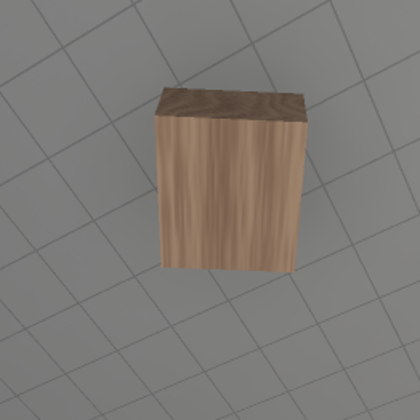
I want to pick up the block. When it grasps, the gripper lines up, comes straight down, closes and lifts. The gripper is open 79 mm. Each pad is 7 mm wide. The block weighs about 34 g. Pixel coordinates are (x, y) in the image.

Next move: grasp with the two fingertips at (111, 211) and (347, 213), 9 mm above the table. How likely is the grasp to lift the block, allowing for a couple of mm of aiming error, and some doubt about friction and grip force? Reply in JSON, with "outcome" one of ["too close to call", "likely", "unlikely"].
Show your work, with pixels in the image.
Way in: clear.
The fingers overlap it by 17 mm from their tips.
Width at the pads: 43 mm
Once gripped, the pads press on it head-on.
Weight: about 34 g
Center of mass: (230, 182), 12 mm horizontally from the middle of where it's gripped
The pads can hold that.
Answer: {"outcome": "likely"}
